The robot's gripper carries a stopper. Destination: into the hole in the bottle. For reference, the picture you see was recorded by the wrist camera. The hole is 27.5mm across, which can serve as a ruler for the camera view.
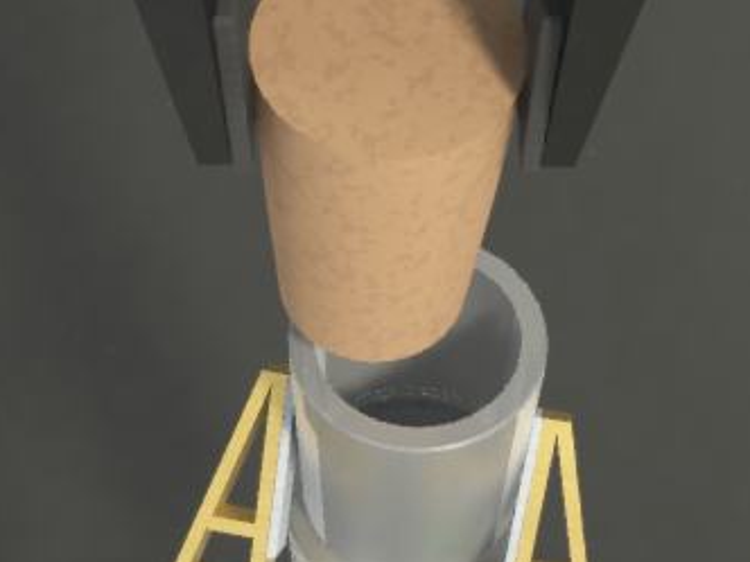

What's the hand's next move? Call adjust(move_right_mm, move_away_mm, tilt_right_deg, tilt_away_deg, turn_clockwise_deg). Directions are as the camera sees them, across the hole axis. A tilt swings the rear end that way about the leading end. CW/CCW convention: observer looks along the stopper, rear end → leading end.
adjust(6.1, -4.0, -2, 2, 0)
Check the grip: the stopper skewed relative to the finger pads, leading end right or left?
left
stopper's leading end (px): (372, 281)
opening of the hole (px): (417, 337)
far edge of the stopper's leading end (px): (375, 204)
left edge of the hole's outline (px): (314, 335)
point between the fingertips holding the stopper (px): (386, 116)
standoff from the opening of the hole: 6.3 mm
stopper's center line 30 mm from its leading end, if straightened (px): (372, 101)
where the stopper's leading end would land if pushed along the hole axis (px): (372, 311)
